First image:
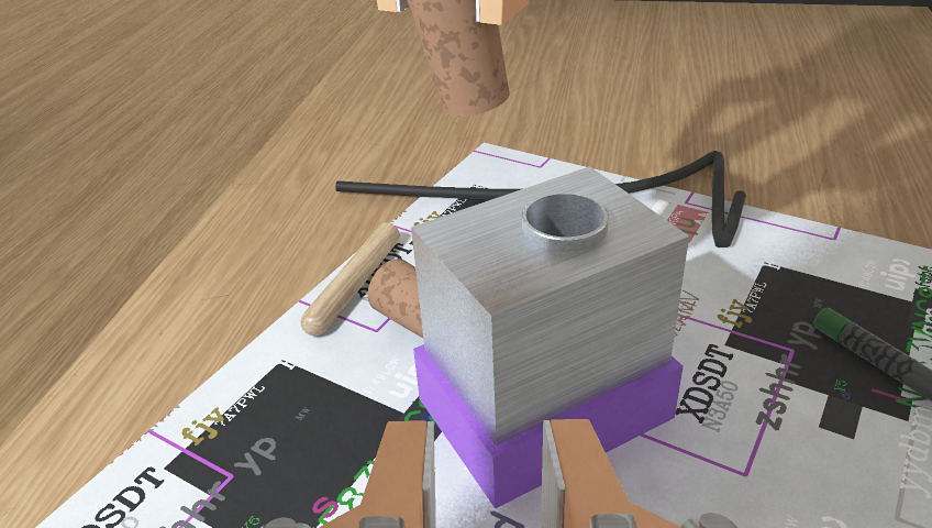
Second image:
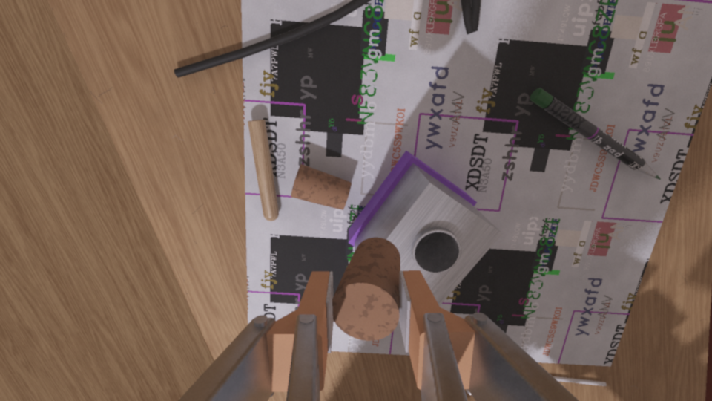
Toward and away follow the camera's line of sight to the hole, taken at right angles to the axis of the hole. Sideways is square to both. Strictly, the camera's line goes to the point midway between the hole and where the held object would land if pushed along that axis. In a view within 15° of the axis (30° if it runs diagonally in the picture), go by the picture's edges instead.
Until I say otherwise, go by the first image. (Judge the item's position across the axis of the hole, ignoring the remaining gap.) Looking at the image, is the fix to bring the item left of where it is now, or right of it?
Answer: The fix is to bring it right.

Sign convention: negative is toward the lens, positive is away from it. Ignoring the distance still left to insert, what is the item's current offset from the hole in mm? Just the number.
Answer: 28.0

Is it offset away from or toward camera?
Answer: Away

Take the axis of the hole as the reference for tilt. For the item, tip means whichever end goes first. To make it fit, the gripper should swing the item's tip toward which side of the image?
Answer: Left
